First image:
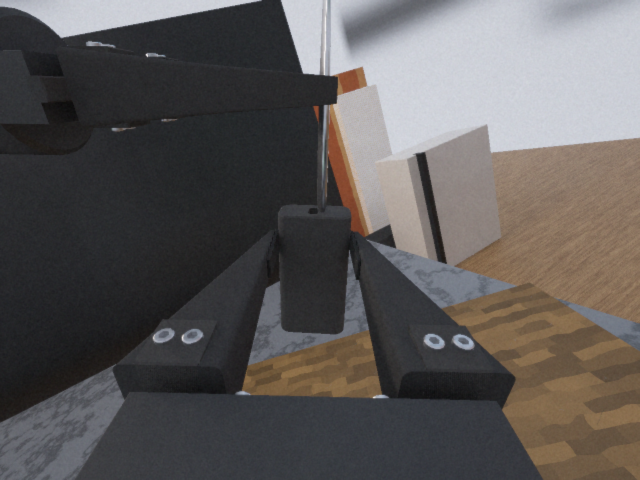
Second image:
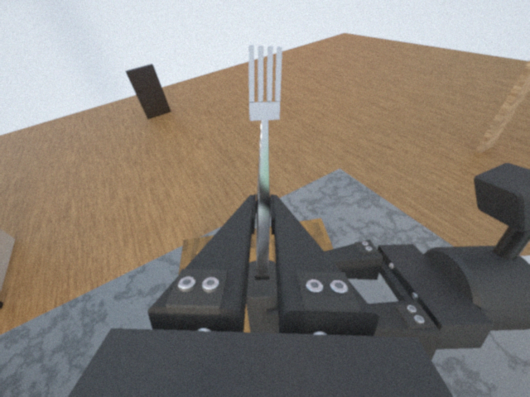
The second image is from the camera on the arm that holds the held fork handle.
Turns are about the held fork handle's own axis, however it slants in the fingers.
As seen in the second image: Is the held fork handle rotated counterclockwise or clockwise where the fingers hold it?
Counterclockwise
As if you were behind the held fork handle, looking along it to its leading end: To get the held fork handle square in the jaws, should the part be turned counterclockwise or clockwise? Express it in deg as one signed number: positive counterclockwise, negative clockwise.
-19
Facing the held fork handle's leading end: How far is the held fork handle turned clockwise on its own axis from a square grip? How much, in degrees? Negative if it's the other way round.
19
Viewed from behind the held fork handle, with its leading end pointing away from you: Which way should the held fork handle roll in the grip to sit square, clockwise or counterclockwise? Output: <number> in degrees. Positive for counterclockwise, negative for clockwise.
-19
